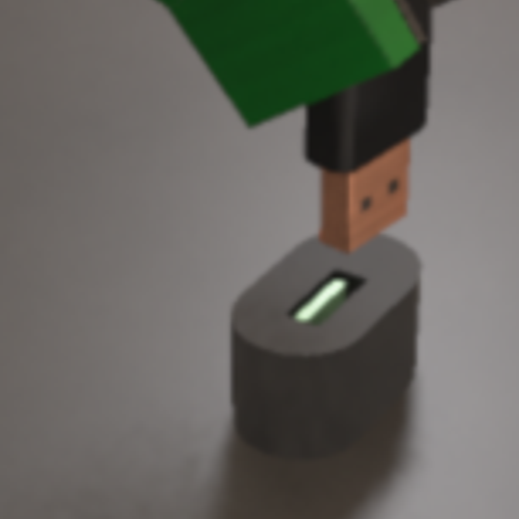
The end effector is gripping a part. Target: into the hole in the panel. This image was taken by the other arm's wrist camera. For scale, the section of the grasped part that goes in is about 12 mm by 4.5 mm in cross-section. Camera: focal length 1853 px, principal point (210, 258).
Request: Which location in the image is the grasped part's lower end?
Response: (363, 229)
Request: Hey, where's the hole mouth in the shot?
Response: (327, 296)
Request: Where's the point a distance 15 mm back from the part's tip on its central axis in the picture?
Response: (367, 120)
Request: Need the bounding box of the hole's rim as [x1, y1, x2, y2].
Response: [284, 268, 369, 327]
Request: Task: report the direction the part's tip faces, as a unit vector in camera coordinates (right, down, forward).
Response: [0.02, 0.84, 0.54]
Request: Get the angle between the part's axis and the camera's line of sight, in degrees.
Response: 58°
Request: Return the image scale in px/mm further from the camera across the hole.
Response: 4.4
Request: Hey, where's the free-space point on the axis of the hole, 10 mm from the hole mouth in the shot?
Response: (328, 229)
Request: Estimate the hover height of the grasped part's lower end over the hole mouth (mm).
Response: 11.6 mm
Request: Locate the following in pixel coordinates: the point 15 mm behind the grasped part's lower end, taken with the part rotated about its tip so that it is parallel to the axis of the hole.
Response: (367, 120)
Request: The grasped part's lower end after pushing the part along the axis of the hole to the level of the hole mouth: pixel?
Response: (361, 308)
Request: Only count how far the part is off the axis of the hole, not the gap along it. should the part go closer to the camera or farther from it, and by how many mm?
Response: farther from the camera, 2.3 mm
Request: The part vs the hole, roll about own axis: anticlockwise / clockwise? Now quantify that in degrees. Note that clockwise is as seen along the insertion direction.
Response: clockwise, 8°
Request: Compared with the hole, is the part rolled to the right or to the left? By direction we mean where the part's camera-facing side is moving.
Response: left
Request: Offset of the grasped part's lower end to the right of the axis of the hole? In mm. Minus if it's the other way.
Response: 4.3
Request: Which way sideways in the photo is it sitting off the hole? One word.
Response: right
